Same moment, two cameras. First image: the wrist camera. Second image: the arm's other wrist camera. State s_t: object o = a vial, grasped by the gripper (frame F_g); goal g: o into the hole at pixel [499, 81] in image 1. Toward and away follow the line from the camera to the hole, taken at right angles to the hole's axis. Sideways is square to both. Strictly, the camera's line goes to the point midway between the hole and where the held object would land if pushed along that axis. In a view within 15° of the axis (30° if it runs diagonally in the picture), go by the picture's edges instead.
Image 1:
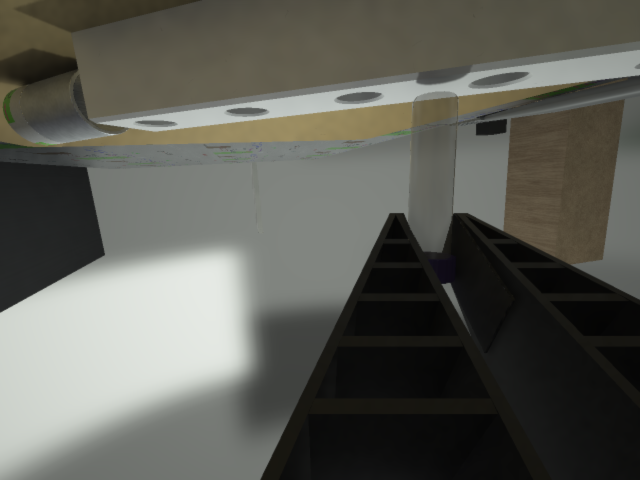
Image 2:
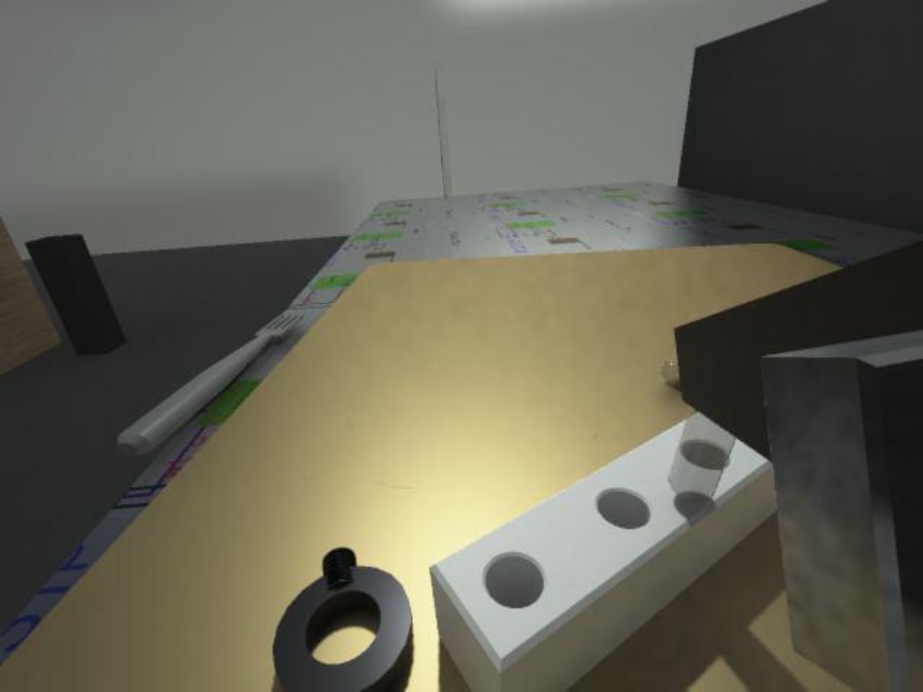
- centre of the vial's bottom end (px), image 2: (690, 487)
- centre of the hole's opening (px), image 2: (623, 507)
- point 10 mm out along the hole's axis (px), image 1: (496, 122)
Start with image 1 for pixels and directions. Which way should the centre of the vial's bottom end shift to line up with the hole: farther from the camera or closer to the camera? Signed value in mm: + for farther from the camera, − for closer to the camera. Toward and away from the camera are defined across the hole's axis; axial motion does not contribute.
+9.9
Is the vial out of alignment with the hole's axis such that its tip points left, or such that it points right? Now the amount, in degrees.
1° right
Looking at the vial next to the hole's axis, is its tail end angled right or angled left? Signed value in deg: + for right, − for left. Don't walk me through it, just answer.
-1
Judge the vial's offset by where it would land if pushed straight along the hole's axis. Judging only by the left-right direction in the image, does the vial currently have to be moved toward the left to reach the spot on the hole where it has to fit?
No
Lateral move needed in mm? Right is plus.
14.7 mm
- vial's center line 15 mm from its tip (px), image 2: (706, 442)
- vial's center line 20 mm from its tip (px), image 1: (431, 178)
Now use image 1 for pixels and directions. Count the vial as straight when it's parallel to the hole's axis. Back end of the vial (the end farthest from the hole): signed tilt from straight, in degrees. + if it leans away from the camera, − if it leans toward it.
-6°
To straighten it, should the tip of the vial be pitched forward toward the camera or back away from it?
The tip should be pitched forward toward the camera.
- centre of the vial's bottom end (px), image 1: (435, 98)
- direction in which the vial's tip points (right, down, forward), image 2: [-0.02, 0.88, 0.48]
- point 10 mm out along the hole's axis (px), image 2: (627, 477)
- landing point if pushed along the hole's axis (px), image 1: (435, 82)
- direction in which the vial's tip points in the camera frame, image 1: [0.00, -0.99, -0.12]
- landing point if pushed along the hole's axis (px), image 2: (687, 498)
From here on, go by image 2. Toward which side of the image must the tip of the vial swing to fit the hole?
Right
